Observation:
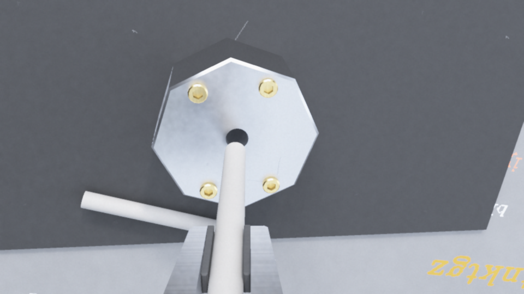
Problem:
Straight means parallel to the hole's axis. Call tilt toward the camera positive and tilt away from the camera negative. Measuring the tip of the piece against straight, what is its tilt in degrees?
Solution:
-3°
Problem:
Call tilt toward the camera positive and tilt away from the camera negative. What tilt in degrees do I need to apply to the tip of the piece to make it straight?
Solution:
+3°
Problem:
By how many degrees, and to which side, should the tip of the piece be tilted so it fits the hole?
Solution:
5° to the left
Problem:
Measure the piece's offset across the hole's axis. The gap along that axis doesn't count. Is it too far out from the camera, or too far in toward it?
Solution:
Too far out from the camera, 2 mm.
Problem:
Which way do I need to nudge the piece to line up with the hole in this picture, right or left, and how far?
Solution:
Right, 1 mm
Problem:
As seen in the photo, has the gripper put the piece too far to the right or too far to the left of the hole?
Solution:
It has put it too far to the left.
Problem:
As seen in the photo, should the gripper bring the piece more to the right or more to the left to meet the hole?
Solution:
It should bring it more to the right.
